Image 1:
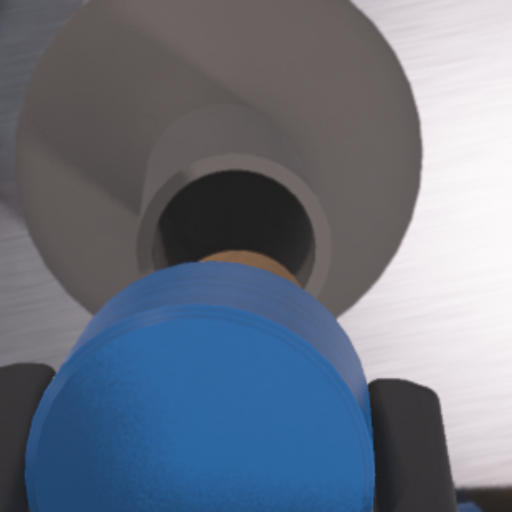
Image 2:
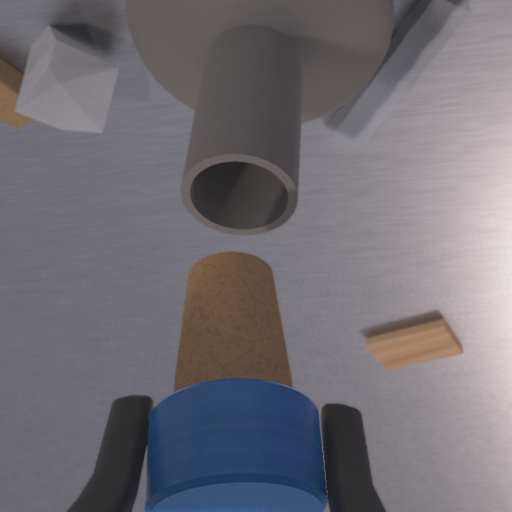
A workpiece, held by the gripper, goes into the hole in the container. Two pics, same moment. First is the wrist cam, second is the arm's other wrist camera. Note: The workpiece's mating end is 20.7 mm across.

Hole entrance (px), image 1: (234, 249)
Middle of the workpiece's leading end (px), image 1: (238, 322)
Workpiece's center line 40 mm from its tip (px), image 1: (205, 451)
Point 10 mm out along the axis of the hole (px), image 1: (237, 269)
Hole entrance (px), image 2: (239, 197)
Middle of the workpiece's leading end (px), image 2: (230, 277)
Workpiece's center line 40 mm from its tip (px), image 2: (235, 475)
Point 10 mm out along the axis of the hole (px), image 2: (235, 231)
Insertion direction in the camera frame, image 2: [0.05, -0.77, 0.64]
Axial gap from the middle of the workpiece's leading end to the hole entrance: 24 mm
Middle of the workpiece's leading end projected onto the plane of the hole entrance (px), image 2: (240, 189)
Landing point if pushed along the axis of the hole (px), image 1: (230, 267)
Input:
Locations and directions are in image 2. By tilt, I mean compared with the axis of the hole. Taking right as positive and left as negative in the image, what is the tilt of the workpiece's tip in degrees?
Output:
-6.5°
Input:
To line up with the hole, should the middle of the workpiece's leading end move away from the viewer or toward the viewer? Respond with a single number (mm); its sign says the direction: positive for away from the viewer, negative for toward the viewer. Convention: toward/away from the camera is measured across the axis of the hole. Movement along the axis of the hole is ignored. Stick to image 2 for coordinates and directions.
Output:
2
